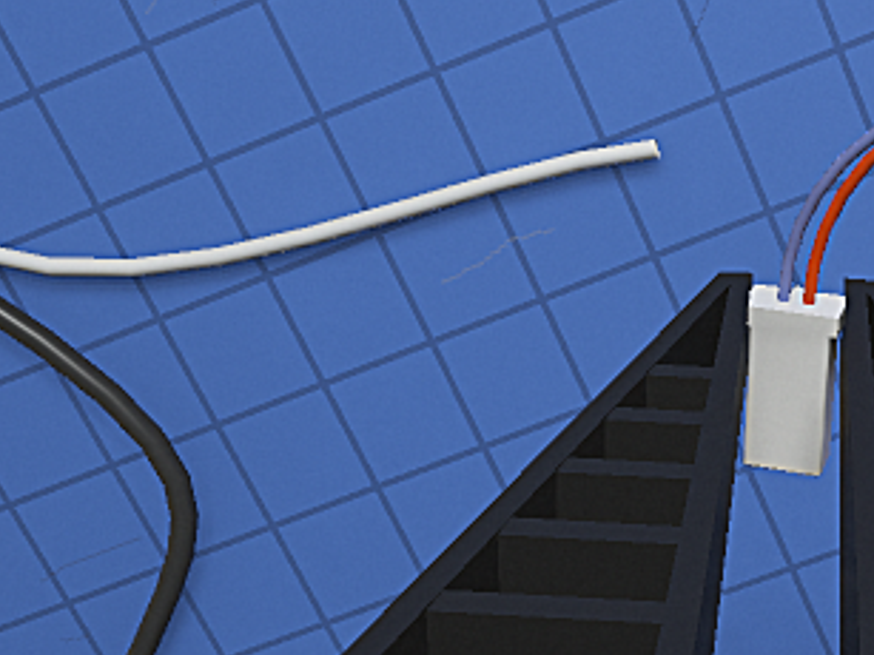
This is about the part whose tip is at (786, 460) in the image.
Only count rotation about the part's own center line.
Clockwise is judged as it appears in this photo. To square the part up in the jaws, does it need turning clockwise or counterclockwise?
Counterclockwise

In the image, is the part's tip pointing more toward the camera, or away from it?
Away

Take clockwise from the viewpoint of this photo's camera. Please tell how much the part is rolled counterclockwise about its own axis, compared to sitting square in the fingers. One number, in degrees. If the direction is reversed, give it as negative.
-11.7
